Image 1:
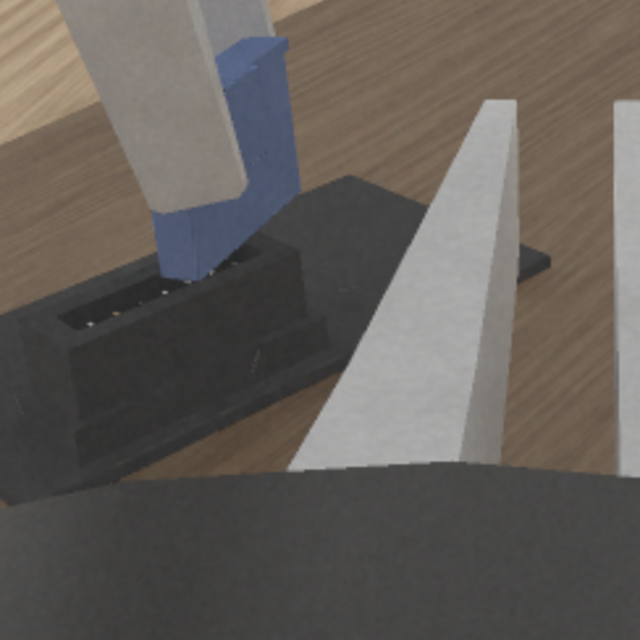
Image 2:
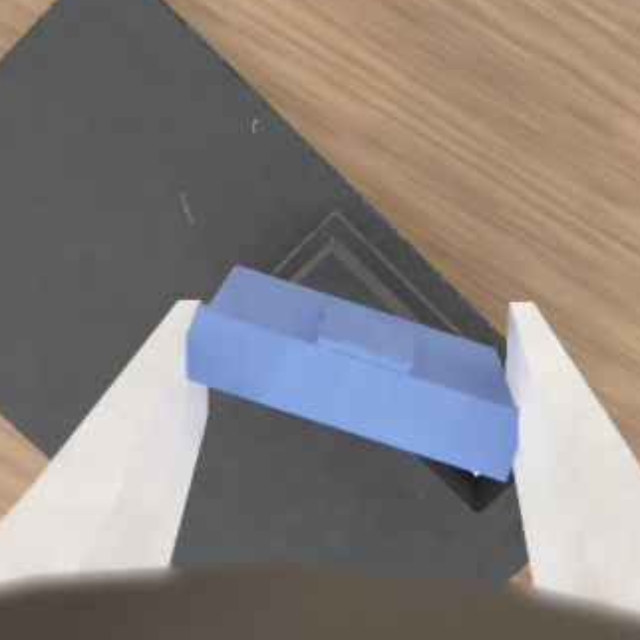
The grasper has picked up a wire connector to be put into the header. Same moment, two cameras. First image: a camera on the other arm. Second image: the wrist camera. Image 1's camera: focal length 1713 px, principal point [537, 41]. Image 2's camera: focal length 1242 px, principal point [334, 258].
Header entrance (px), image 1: [163, 283]
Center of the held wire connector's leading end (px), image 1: [234, 232]
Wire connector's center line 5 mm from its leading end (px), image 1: [230, 202]
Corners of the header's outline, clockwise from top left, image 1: [54, 316], [240, 240], [265, 252], [78, 331]
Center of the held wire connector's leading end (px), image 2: [357, 332]
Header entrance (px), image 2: [405, 406]
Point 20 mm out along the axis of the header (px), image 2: [408, 460]
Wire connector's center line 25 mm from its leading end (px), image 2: [352, 392]
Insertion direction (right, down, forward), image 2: [0.04, -0.17, 0.98]
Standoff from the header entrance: 5.2 mm
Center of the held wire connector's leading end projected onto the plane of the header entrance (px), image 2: [358, 323]
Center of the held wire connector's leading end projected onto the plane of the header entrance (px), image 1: [239, 263]
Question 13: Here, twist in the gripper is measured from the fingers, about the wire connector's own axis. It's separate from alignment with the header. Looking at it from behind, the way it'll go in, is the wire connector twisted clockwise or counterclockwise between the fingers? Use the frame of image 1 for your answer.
clockwise
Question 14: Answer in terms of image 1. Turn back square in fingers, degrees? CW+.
-18.1°
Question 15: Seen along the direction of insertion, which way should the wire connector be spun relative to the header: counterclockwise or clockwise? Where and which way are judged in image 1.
It should be spun clockwise.
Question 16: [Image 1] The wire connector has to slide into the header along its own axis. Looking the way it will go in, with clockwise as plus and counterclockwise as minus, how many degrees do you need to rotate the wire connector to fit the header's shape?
+26.8°
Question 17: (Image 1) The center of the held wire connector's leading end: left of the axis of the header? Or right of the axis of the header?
Right
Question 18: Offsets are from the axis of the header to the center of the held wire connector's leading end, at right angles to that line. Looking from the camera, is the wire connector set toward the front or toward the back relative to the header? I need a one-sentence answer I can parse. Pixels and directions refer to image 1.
It is set toward the back.
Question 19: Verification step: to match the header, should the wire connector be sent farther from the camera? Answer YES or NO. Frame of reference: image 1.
NO
